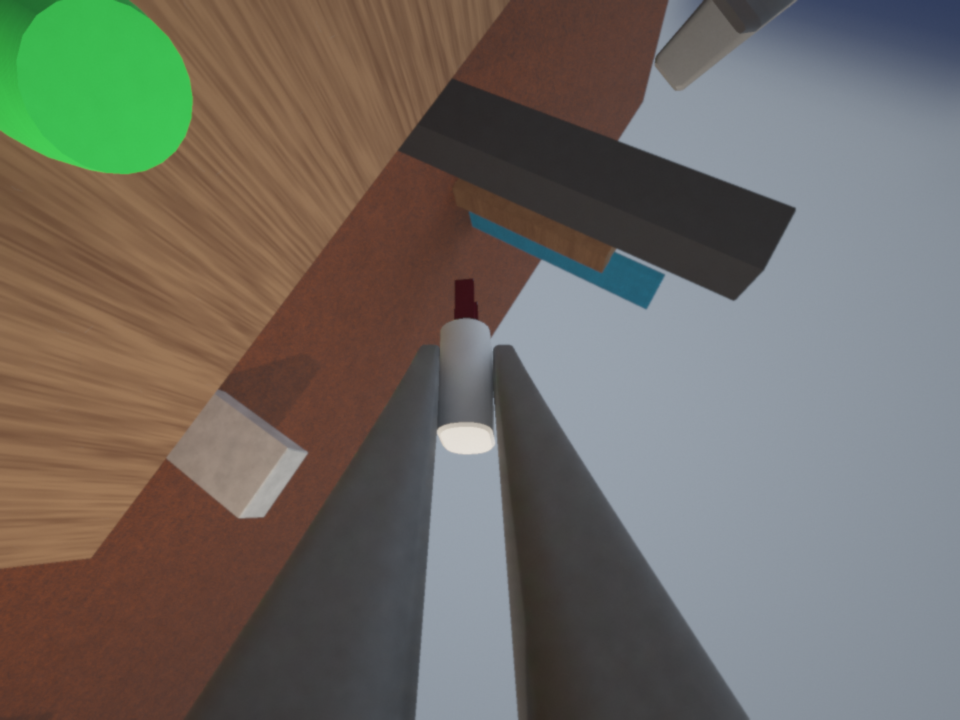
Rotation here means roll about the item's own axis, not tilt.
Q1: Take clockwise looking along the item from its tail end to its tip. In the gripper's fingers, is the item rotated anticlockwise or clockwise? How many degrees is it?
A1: Anticlockwise, 7°
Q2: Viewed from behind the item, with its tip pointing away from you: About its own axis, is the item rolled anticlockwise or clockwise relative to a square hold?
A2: Anticlockwise
